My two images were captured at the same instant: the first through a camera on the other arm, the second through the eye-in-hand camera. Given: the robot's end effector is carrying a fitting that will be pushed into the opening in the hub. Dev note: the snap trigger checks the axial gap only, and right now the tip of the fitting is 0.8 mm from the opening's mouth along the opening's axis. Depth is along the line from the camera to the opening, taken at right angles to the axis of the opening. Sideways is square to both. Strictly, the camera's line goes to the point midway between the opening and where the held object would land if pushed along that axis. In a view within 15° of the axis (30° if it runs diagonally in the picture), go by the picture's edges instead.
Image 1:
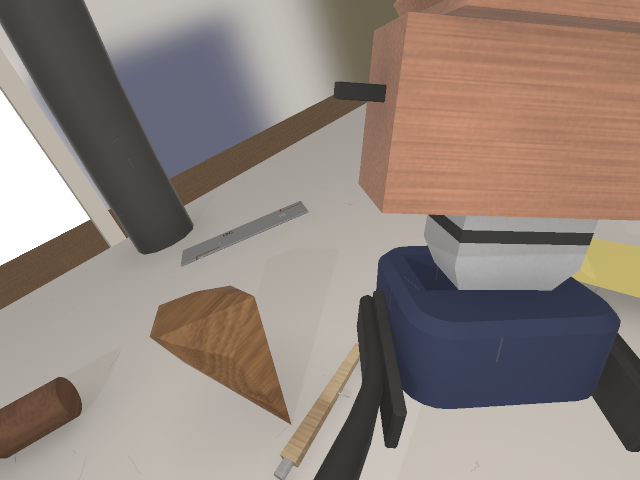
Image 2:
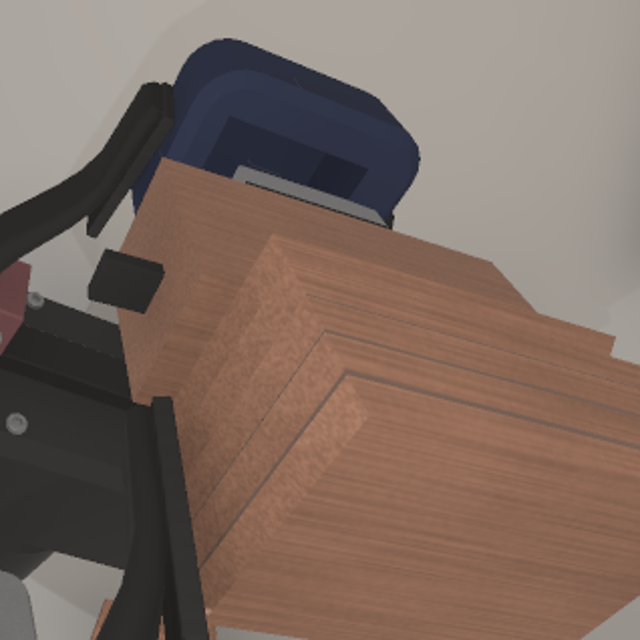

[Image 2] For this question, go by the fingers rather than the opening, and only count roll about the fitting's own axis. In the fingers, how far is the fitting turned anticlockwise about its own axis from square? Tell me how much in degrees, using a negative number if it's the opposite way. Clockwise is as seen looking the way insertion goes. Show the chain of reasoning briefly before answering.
Across its tip, its midline runs from [257, 243] to [293, 182]
Square in the fingers, that would run from [269, 244] to [280, 180]
So it's rolled about 20° clockwise
Answer: -20

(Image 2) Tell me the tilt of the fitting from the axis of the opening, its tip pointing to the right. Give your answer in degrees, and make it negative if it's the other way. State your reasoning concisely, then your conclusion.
Tip at [274, 213]
50 mm back along its center line: [387, 421]
If it were straight, that would be at [365, 419]
The difference has a component of 19.8 px to the right
At about 8.8 px/mm, that's 19.8 / 8.8 = 2.2 mm
Its rear end leans asin(2.2 / 50) = 3° that way, so its tip points to the left
Answer: -3

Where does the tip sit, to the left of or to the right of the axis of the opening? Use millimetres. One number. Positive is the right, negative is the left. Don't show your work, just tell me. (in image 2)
-1.9

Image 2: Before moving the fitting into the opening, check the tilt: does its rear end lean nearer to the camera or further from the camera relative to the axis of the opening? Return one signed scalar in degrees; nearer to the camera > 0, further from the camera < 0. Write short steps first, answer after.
Tip at [274, 213]
50 mm back along its center line: [387, 421]
If it were straight, that would be at [365, 419]
The difference has a component of 10.1 px further from the camera
At about 5.74 px/mm, that's 10.1 / 5.74 = 1.8 mm
Its rear end leans asin(1.8 / 50) = 2° that way, so its tip points nearer to the camera
Answer: -2

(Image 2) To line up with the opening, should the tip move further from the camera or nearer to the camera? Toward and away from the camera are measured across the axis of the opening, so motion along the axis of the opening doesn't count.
nearer

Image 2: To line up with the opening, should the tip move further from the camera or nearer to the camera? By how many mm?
nearer, 4.4 mm
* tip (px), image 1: [489, 275]
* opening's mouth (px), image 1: [470, 269]
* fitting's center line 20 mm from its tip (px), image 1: [513, 183]
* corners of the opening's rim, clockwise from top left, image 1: [402, 255], [505, 252], [548, 286], [426, 290]
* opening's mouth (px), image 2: [275, 186]
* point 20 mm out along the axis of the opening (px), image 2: [304, 248]
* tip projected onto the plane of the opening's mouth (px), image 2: [273, 211]
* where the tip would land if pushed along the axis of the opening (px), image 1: [489, 278]
